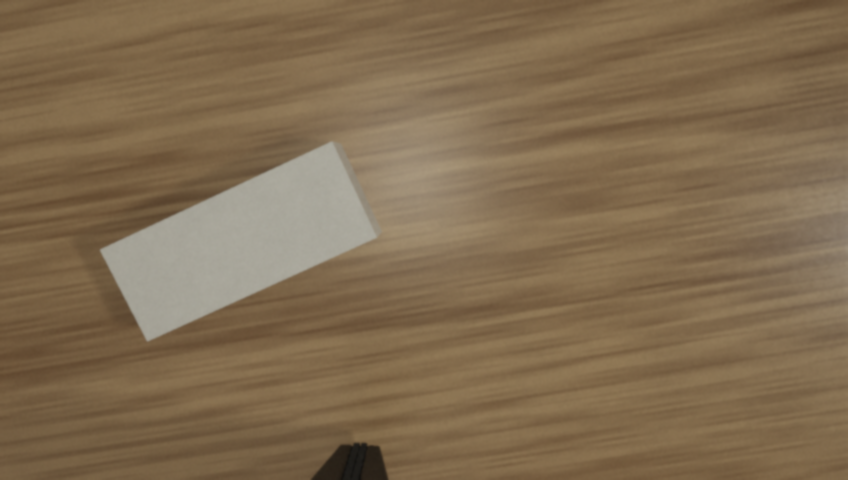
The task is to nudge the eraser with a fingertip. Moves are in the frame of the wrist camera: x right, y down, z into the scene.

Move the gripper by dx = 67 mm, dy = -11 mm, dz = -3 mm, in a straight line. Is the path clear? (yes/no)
yes

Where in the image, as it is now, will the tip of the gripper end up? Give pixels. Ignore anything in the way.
(643, 431)

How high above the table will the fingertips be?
6 mm

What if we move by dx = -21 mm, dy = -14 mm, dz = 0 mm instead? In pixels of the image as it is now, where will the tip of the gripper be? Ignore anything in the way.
(272, 412)
